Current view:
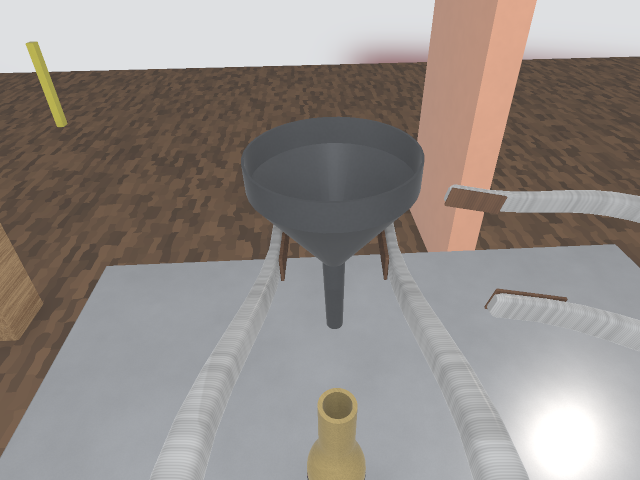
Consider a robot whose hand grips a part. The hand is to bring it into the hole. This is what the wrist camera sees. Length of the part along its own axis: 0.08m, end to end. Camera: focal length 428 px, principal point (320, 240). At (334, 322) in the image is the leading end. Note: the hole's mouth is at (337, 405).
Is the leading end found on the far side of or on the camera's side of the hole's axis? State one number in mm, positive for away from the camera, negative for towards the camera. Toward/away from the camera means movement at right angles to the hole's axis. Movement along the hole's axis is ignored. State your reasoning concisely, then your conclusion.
Leading end at (334, 322), hole at (337, 405)
Gap along the axis ≈ 20.5 mm
Pushed straight in, it lands at (334, 354)
Its miss has a component of 50.7 px away from the camera
Scale that way ≈ 1.95 px/mm
Offset = 50.7 / 1.95 = 26.0 mm
Answer: 26.0

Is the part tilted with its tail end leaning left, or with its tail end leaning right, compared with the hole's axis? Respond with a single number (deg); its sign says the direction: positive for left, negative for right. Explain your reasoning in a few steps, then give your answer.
Leading end at (334, 322)
50 mm back along its center line: (333, 230)
If it were straight, that would be at (335, 225)
The difference has a component of 2.5 px left
At about 2.78 px/mm, that's 2.5 / 2.78 = 0.9 mm
Its tail end leans asin(0.9 / 50) = 1° that way, so its leading end points right
Answer: 1

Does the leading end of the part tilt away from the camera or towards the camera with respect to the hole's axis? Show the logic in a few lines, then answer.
If it were straight, the part would be seen about 43° from end-on
It's seen about 41° from end-on
Its tail end leans 43 - 41 = 2° towards the camera, so its leading end points away from the camera
Answer: Away

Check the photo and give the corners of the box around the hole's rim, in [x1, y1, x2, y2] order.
[322, 392, 352, 419]

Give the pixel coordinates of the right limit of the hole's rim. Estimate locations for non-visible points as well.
(352, 405)

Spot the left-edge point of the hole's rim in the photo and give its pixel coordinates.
(322, 404)

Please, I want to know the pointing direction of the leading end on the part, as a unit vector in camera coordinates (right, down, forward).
[0.03, 0.78, 0.62]

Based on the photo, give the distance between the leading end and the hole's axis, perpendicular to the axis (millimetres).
26.1 mm
